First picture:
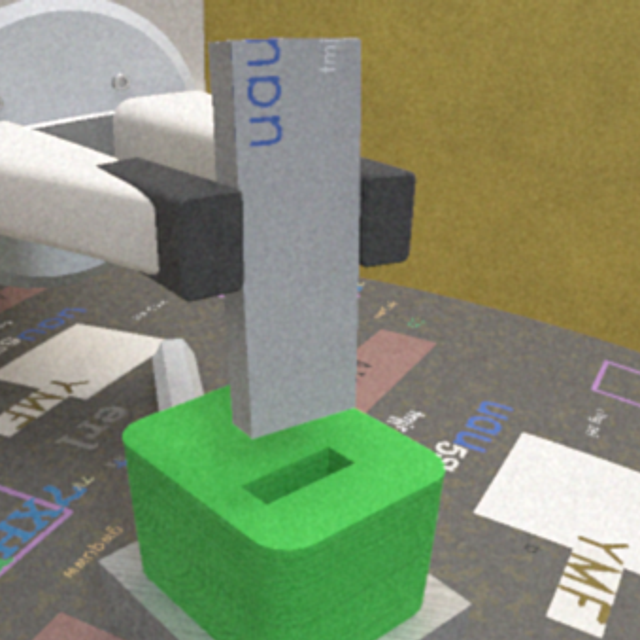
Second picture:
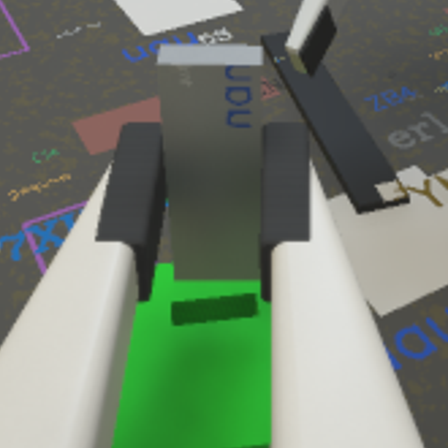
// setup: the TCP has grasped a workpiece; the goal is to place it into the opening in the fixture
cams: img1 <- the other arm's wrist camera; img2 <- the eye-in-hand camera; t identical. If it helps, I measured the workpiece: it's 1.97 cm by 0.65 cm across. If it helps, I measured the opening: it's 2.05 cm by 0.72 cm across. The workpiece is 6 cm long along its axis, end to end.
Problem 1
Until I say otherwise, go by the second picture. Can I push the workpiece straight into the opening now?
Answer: Not yet. Tilt the workpiece's upper end 3° away from the viewer, pivoting on its bottom. Turn it 8° anticlockwise, as seen from its upper end. Shift the workpiece 1.3 mm to the left. Then push it straight in.
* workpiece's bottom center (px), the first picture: (295, 415)
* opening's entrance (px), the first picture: (299, 474)
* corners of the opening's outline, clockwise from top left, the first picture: (240, 486), (328, 446), (355, 463), (266, 505)
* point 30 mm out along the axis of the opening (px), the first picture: (302, 314)
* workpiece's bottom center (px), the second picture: (218, 269)
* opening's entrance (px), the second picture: (214, 309)
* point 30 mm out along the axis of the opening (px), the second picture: (210, 213)
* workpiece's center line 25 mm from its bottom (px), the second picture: (215, 189)
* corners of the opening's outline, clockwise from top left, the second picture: (170, 302), (255, 292), (259, 316), (171, 326)
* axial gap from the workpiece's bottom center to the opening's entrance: 12.4 mm
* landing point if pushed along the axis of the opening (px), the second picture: (220, 307)
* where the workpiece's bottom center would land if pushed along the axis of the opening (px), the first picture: (294, 477)

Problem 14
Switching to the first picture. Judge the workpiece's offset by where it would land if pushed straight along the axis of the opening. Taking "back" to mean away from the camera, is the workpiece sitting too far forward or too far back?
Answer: too far forward
